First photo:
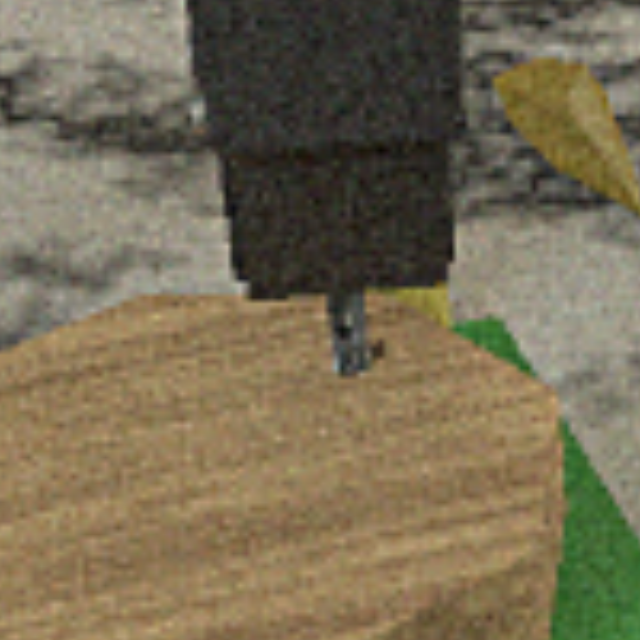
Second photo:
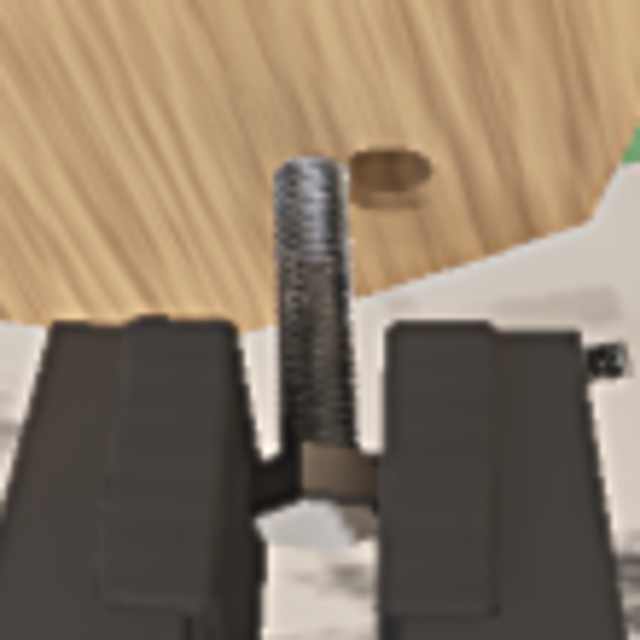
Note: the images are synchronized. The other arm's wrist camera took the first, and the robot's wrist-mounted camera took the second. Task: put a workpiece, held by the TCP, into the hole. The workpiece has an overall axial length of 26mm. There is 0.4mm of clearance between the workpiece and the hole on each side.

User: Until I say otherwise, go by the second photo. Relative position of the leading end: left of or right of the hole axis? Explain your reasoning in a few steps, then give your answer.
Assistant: Leading end at (311, 173), hole at (388, 180)
Gap along the axis ≈ 0.3 mm
Pushed straight in, it lands at (311, 170)
Its miss has a component of 77.3 px left
Scale that way ≈ 15.37 px/mm
Offset = 77.3 / 15.37 = 5.0 mm
=> Left
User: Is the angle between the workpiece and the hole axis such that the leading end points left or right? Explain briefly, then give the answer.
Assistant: Leading end at (311, 173)
20 mm back along its center line: (317, 444)
If it were straight, that would be at (294, 441)
The difference has a component of 24.0 px right
At about 16.94 px/mm, that's 24.0 / 16.94 = 1.4 mm
Its back end leans asin(1.4 / 20) = 4° that way, so its leading end points left
=> Left
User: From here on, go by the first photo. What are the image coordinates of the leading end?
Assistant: (352, 368)
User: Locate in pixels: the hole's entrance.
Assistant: (358, 349)
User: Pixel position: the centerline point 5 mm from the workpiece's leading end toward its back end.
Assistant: (349, 333)
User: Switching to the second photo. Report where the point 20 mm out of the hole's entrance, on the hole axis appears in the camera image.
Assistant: (378, 447)
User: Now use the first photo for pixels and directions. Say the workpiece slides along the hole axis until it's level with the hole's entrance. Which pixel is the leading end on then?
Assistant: (352, 370)
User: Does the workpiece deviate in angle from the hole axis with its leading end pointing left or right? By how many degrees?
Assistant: Left, 1°
